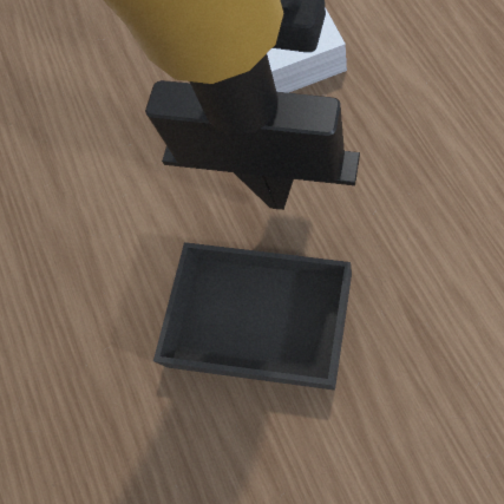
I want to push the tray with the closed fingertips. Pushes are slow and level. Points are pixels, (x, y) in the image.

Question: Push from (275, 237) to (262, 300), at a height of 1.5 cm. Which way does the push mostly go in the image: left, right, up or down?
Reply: down

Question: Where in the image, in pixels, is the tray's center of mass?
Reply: (259, 316)

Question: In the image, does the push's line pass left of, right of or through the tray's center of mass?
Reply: Through it

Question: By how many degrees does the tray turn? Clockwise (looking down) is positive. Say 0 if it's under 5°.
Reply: 0
